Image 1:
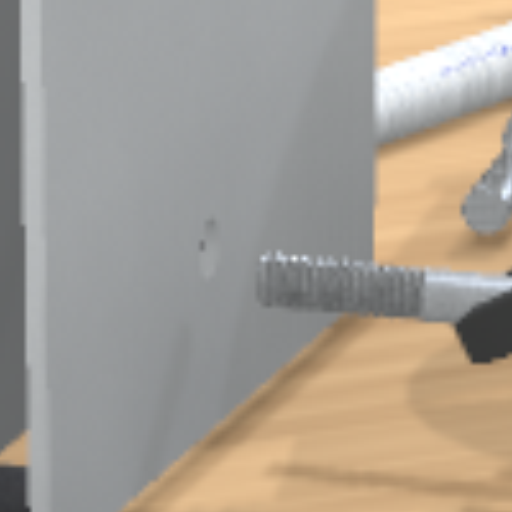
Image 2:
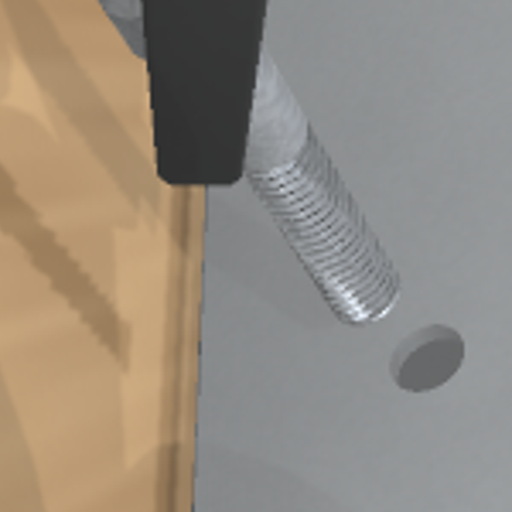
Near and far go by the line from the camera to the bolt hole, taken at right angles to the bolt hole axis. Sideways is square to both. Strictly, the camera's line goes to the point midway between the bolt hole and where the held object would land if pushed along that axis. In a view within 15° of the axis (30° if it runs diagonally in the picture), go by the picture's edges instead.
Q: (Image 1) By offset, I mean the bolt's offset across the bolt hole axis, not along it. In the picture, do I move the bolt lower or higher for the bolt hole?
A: Move it higher in the picture.
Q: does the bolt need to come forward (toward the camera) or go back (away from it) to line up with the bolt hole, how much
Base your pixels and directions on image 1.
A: back, 0.9 mm
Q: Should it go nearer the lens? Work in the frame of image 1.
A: No
